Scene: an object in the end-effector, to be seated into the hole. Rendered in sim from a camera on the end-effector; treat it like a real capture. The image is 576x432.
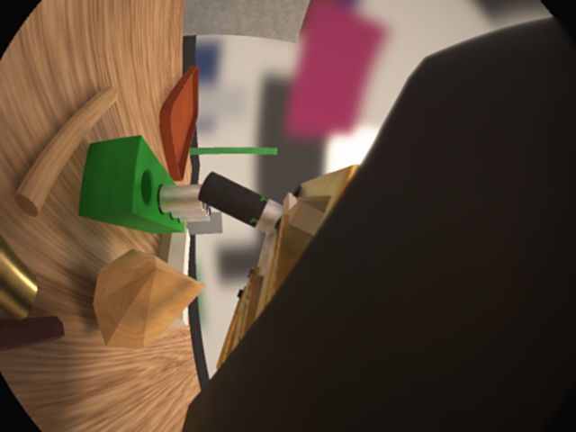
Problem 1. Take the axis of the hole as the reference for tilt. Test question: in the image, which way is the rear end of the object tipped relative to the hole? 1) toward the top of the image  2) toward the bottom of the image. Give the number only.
2
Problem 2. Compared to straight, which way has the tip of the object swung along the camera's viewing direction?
Away from the camera
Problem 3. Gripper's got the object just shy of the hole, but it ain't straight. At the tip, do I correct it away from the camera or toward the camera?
Toward
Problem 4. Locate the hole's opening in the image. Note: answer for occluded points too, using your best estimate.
(148, 188)
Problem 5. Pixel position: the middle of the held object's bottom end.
(205, 185)
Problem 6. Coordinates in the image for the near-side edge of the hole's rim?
(141, 188)
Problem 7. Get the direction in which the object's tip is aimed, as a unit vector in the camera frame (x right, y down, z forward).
[-0.88, -0.43, -0.18]
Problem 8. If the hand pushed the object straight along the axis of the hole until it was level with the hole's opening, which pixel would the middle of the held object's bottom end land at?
(148, 188)
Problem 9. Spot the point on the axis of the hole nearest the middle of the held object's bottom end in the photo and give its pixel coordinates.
(205, 184)
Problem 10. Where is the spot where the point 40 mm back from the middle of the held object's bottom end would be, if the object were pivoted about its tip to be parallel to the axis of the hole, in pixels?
(274, 184)
